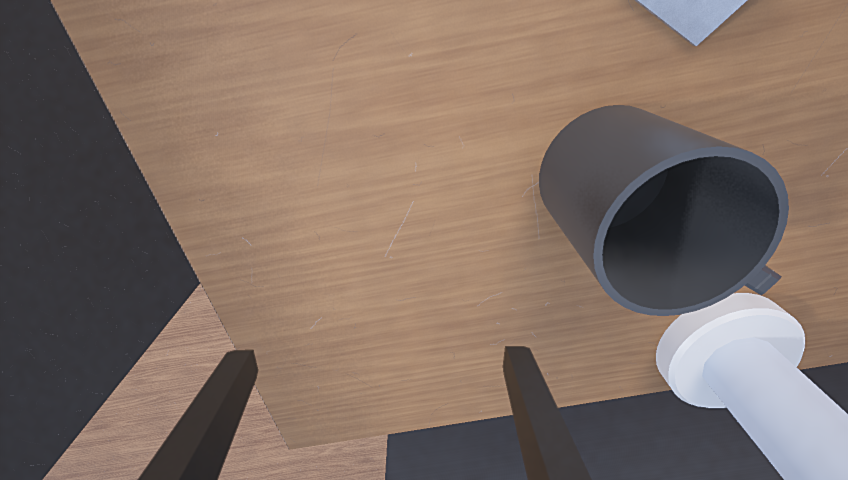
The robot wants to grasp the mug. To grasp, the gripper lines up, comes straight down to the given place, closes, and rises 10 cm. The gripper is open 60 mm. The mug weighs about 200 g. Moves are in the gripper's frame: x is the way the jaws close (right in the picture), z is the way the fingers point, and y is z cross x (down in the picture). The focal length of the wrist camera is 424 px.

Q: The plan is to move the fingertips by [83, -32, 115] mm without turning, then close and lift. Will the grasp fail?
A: Yes.

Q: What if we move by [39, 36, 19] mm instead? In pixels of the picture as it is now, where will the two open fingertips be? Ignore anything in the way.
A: [416, 400] and [600, 397]

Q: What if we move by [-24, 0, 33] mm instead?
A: [212, 285] and [406, 283]
